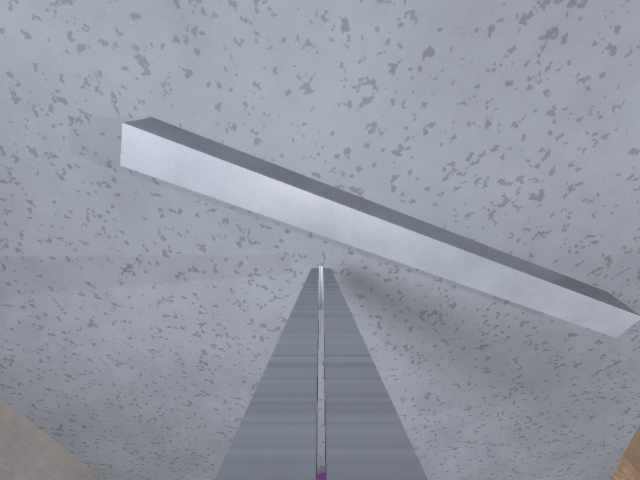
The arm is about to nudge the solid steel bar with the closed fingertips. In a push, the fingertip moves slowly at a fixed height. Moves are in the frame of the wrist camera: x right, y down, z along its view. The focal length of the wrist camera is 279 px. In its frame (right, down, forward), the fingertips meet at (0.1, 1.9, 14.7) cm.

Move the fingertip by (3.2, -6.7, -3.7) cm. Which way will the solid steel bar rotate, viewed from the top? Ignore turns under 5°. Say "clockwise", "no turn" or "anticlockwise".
clockwise

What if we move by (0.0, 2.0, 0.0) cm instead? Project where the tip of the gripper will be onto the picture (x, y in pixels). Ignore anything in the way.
(321, 313)
